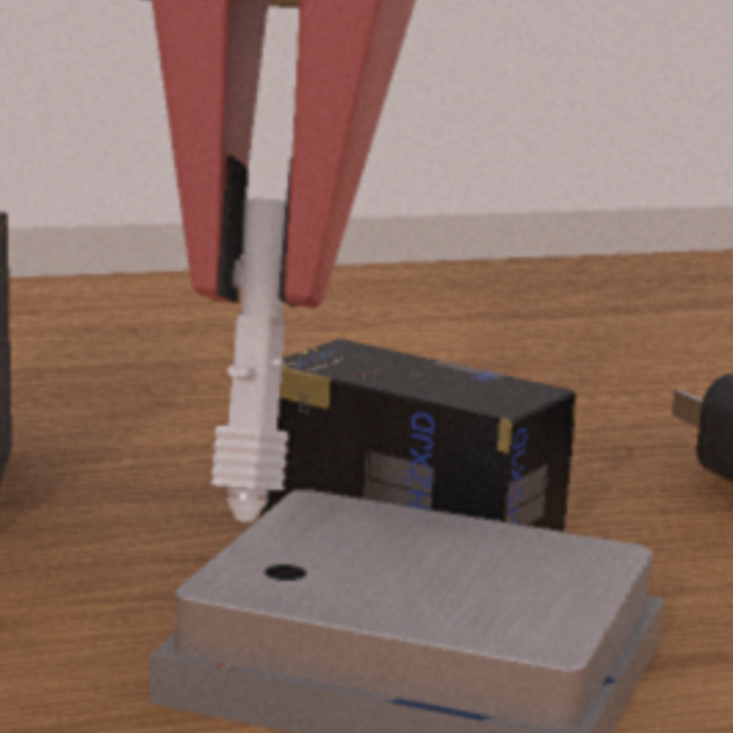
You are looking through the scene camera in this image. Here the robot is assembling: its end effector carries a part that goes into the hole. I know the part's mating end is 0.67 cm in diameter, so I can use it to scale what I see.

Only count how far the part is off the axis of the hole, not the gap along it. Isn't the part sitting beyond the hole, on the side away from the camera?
No
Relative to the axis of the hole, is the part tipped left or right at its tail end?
Right
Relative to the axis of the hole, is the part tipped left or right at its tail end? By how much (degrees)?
3 deg right
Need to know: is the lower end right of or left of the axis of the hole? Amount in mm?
7.2 mm left
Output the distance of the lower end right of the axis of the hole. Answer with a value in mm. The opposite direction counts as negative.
-7.2
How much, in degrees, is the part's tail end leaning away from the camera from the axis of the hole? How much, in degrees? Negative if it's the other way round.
19
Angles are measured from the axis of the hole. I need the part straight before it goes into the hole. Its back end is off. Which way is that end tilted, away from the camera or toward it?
Away from the camera.
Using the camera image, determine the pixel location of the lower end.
(244, 520)
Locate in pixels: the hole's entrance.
(285, 572)
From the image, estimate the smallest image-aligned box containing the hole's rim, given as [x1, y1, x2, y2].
[263, 564, 306, 580]
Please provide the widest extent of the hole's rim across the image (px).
43
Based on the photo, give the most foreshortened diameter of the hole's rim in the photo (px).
16
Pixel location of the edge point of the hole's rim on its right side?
(307, 573)
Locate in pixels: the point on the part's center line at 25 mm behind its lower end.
(257, 371)
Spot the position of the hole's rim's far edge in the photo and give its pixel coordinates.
(285, 564)
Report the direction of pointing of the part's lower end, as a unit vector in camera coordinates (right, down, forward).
[-0.08, 0.99, 0.06]
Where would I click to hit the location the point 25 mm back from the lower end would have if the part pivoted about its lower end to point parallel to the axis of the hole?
(248, 377)
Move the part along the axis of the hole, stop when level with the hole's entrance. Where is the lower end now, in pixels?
(243, 580)
